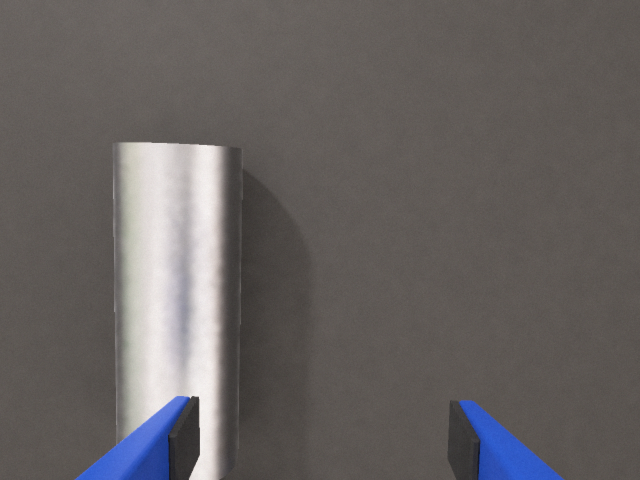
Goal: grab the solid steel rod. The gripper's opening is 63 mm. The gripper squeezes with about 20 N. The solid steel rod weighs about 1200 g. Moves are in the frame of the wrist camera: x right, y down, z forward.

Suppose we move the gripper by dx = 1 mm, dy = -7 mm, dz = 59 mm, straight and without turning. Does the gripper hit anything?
Yes

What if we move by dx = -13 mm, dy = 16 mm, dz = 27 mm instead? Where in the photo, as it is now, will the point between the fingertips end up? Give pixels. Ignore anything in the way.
(279, 447)

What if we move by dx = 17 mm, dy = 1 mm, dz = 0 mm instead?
(390, 431)

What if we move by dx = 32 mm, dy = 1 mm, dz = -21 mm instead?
(474, 464)

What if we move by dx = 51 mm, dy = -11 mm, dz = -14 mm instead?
(546, 397)

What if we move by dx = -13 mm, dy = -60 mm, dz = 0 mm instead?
(273, 189)
